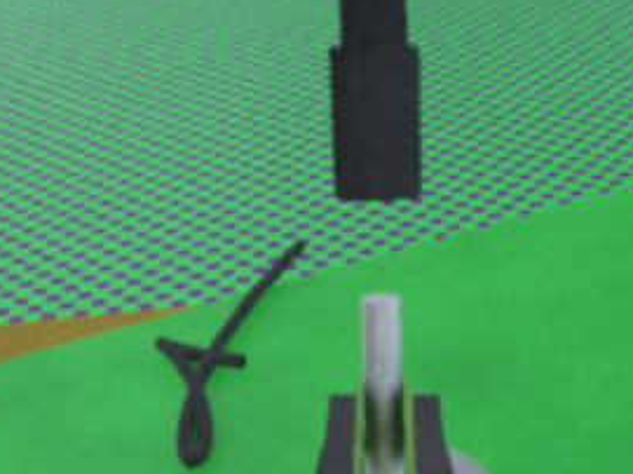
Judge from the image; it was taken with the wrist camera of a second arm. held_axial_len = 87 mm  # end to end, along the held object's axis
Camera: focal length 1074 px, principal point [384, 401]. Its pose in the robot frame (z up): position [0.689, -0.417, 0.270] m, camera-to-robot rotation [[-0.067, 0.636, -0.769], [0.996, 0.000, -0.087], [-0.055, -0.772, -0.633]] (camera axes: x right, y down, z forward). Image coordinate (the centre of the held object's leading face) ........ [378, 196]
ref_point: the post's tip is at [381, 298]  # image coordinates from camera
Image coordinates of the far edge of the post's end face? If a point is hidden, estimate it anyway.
[380, 294]
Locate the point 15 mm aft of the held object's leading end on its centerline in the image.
[375, 105]
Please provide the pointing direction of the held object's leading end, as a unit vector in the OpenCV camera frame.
[0.03, 0.95, 0.30]
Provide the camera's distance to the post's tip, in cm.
18.9 cm
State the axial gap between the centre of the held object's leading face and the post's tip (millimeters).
17.7 mm
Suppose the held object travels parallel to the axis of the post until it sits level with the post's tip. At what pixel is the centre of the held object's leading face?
[381, 298]
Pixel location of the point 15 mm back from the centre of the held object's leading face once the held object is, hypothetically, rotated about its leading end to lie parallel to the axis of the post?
[375, 105]
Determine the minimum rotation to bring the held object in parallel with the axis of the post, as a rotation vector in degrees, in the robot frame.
[0, 0, 0]
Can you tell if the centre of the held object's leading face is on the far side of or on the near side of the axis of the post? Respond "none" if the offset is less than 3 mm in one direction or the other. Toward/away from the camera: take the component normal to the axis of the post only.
none
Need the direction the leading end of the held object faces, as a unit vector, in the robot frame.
[0.37, 0.00, -0.93]
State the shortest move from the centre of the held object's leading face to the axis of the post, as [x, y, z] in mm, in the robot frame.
[0.0, 0.0, 0.0]
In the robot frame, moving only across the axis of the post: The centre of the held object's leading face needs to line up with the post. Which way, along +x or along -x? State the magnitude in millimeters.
0.0 mm
